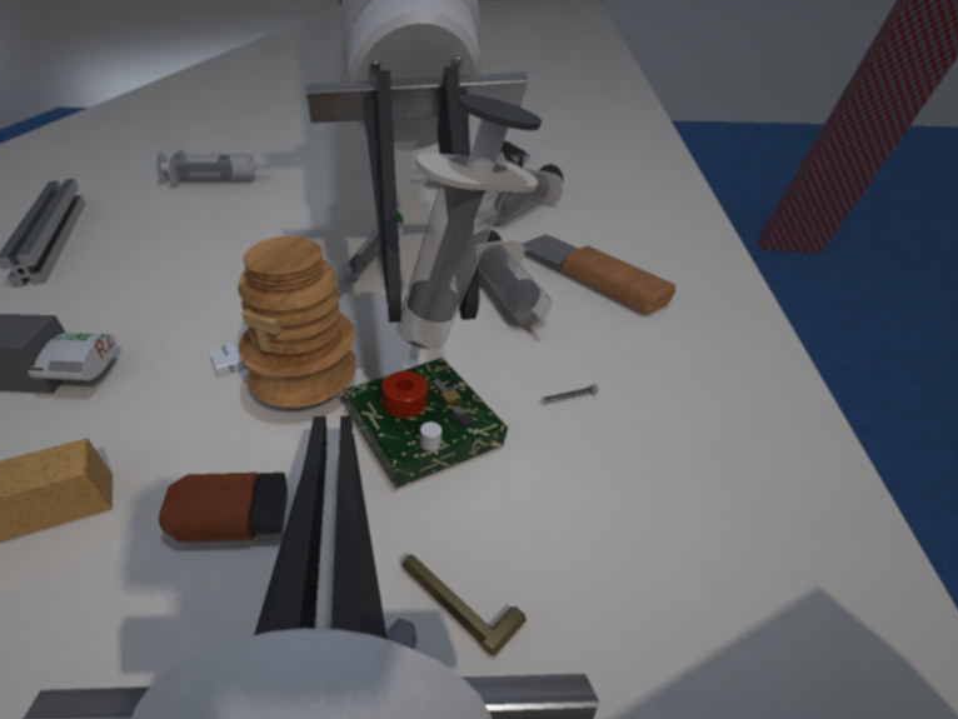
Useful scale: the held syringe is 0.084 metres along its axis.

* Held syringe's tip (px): (412, 357)
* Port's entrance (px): (404, 385)
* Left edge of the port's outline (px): (396, 384)
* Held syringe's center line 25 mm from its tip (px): (432, 302)
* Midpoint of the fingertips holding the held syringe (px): (432, 316)
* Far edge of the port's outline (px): (405, 379)
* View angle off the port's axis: 49 degrees

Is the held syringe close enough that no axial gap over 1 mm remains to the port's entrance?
No
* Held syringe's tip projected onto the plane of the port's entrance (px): (411, 381)
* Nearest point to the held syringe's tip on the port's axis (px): (405, 361)

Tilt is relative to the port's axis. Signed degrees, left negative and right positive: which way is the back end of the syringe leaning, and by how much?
+14°

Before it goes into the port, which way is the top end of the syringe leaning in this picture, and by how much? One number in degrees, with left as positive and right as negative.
-14°

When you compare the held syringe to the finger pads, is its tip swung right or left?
Left

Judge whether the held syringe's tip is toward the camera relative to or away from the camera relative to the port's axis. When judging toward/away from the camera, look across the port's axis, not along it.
Away

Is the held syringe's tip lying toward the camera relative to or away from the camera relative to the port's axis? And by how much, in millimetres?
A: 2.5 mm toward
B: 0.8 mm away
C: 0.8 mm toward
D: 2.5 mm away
D

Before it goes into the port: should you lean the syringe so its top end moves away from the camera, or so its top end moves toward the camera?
toward

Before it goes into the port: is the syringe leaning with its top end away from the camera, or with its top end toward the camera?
away
